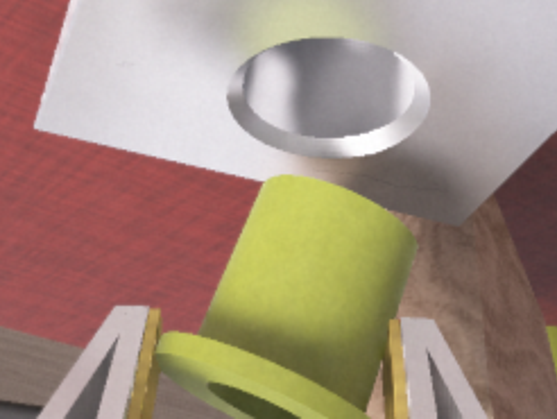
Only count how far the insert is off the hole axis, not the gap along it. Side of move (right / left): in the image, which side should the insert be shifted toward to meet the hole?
Left

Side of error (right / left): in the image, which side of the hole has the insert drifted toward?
Right

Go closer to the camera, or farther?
Closer.

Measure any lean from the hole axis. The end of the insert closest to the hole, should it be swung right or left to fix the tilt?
It should be swung left.

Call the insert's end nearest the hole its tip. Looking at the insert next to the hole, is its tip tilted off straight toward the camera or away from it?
Its tip is tilted off toward the camera.
